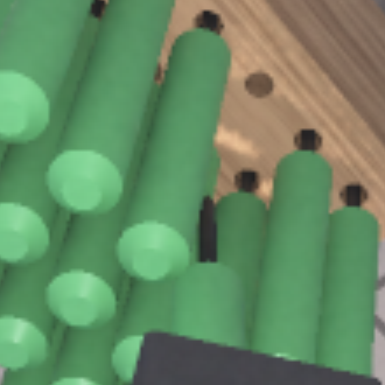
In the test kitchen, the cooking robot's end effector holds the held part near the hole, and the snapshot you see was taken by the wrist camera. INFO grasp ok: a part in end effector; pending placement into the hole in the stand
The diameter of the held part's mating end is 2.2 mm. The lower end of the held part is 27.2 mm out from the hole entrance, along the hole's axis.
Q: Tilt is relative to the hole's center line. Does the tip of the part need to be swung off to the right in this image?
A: Yes.
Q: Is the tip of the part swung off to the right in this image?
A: No.
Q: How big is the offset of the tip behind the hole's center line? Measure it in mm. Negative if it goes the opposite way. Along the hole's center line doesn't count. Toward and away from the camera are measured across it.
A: 2
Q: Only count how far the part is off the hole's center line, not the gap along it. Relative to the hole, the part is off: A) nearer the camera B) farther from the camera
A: B
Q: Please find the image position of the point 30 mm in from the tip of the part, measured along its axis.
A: (208, 311)
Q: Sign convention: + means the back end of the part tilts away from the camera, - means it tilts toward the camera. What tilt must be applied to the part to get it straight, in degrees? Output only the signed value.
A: +9
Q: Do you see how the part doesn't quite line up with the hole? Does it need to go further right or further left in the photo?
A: It needs to go further right.
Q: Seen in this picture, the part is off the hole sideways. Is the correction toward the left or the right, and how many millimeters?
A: Toward the right, 4 mm
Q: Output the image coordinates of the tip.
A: (207, 195)
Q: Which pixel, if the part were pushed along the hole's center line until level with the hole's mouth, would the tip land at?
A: (229, 89)
